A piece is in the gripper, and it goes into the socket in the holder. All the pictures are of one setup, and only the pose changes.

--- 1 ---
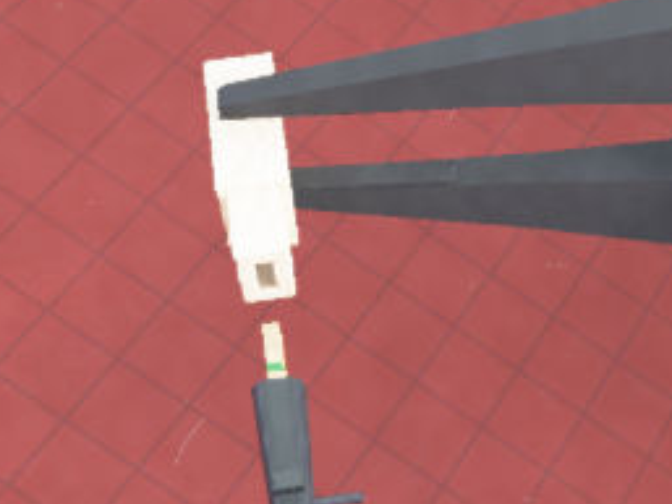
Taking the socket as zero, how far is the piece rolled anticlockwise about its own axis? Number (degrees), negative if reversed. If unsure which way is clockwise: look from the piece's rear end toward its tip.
0

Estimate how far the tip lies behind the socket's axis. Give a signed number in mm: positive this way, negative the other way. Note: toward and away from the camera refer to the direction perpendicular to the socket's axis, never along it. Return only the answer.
0

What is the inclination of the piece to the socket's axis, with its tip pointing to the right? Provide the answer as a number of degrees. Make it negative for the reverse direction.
0
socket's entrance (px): (265, 277)

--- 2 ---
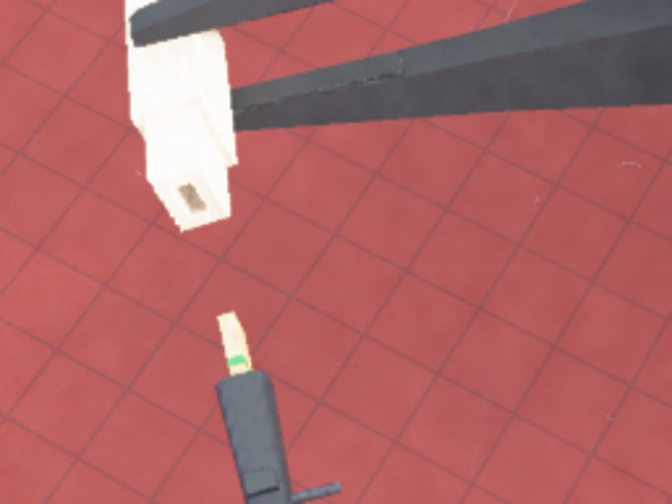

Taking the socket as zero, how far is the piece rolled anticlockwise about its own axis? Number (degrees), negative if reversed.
-6

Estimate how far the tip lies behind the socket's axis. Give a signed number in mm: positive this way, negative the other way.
4

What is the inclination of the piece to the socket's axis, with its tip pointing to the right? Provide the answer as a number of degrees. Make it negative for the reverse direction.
-6
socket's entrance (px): (190, 200)

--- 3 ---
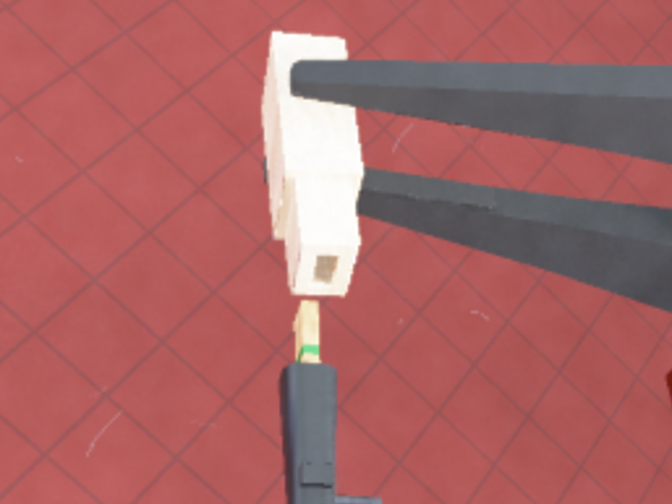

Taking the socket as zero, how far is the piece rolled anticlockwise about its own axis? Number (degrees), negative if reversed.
-2

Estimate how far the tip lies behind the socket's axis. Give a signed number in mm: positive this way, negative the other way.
4

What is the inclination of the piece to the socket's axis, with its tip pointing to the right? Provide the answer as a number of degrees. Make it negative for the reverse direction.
4
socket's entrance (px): (324, 270)

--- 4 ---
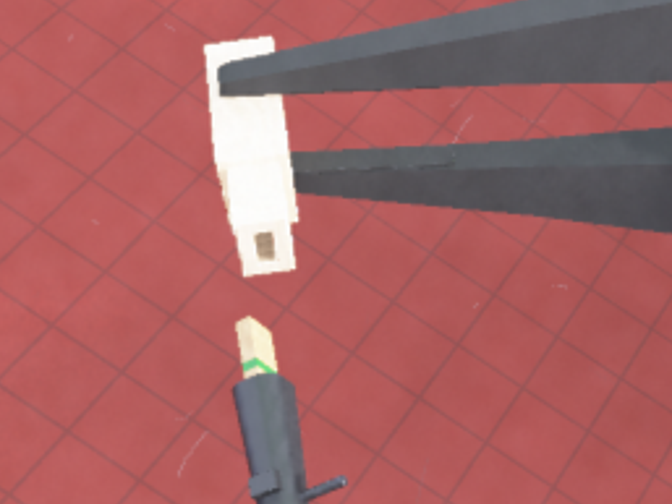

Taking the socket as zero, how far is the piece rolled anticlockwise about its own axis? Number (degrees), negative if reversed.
27

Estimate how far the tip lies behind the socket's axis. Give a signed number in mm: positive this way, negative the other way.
1

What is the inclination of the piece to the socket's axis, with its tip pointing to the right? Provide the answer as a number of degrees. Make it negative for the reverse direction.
-3
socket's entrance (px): (264, 248)

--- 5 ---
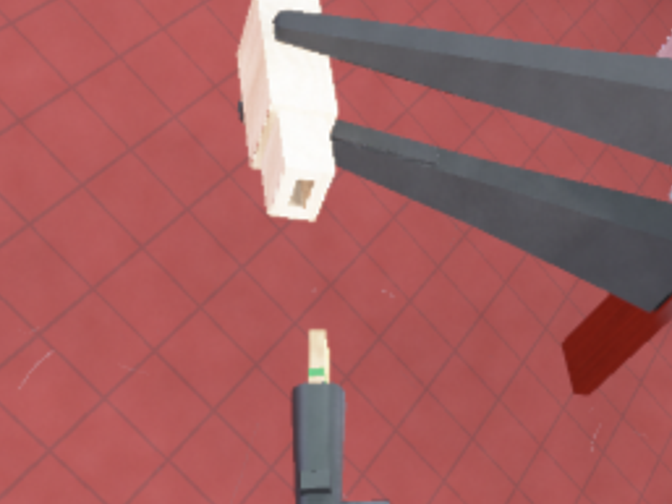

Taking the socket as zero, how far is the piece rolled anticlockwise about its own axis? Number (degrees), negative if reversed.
22

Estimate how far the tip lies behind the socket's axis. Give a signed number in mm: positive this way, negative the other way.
1

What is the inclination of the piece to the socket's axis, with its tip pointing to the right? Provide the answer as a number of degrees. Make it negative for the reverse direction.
7
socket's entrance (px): (300, 194)

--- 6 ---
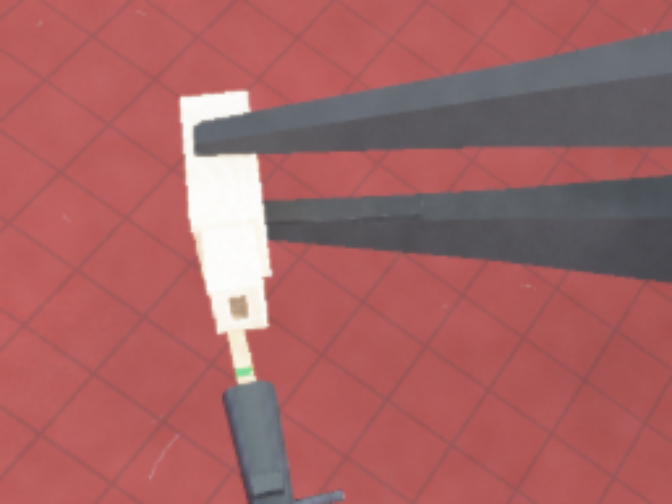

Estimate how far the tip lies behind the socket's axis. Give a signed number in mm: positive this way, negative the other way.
-6

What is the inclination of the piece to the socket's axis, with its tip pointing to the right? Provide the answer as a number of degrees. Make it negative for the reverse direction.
-5
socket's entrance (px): (238, 309)

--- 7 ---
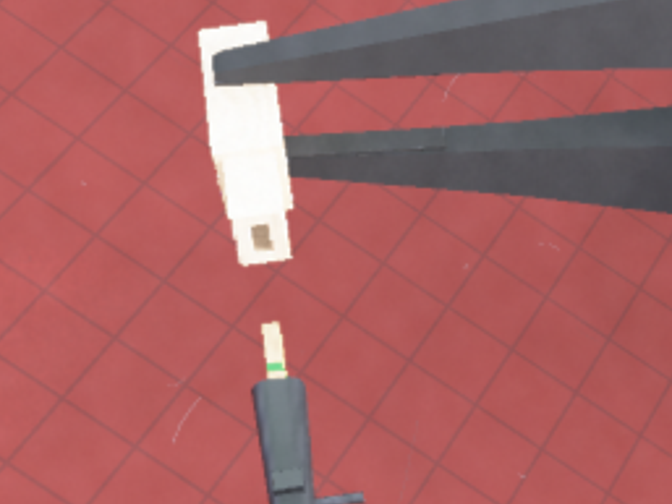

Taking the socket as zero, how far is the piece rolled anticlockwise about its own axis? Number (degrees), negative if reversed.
0

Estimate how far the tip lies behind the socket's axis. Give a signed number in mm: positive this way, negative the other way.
0

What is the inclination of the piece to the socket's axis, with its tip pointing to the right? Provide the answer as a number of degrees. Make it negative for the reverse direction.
0
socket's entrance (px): (261, 239)

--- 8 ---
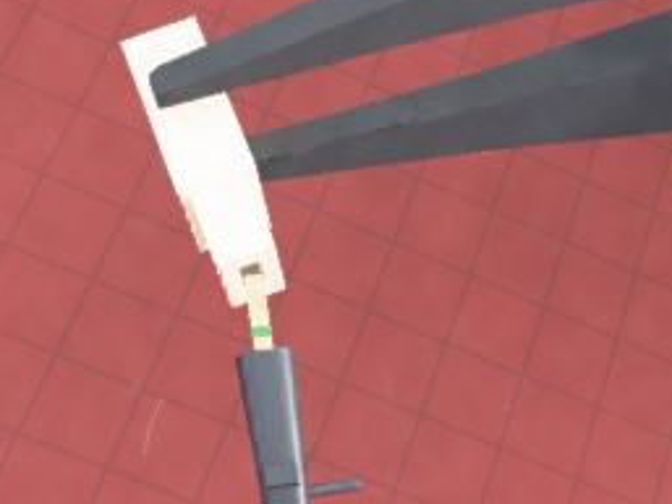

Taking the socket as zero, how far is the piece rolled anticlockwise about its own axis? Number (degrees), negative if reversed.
-3

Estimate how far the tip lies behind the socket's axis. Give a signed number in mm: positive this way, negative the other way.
-4

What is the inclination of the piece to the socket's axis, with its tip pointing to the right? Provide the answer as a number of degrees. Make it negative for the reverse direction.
13
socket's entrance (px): (252, 277)
